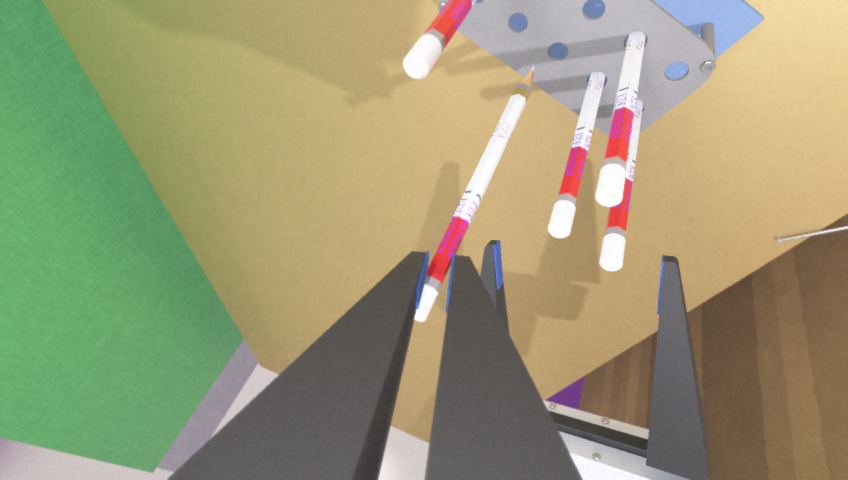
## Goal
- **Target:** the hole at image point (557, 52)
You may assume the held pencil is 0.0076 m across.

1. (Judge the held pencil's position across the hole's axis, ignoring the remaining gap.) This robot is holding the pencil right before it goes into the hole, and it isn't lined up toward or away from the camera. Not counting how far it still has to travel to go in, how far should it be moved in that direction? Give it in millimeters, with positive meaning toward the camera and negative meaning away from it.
+6.7 mm
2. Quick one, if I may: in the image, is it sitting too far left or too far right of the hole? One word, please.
left
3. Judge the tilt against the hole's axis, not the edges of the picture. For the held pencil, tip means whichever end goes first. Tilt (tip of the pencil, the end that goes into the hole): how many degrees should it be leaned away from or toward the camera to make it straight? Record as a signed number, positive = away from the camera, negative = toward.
13.6°
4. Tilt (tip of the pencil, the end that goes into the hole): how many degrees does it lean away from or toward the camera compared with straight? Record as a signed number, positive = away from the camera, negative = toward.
-13.6°
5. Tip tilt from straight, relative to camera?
13.6° toward the camera.
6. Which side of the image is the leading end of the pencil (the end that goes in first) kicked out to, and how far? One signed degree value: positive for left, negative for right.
-2.6°
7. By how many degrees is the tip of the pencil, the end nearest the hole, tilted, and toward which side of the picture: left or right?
2.6° to the right
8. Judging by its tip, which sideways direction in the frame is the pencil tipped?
Right
